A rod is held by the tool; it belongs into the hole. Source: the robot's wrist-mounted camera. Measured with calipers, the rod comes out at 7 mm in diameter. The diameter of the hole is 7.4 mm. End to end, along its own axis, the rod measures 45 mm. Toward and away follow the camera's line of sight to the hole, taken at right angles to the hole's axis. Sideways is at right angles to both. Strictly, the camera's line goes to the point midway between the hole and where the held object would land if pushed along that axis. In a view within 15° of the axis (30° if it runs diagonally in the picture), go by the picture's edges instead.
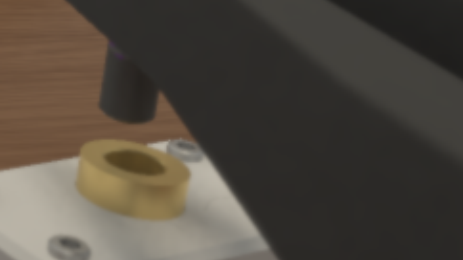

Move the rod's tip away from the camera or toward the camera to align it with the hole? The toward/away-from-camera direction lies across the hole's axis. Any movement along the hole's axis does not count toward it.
toward

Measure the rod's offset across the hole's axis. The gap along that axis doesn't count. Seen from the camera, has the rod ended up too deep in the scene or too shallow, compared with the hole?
Too deep
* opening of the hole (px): (134, 161)
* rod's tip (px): (126, 114)
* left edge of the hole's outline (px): (104, 154)
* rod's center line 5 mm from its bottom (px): (131, 81)
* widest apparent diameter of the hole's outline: 63 px
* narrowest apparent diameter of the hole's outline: 22 px
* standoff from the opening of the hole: 5 mm
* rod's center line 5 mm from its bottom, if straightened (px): (131, 80)
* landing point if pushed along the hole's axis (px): (120, 148)
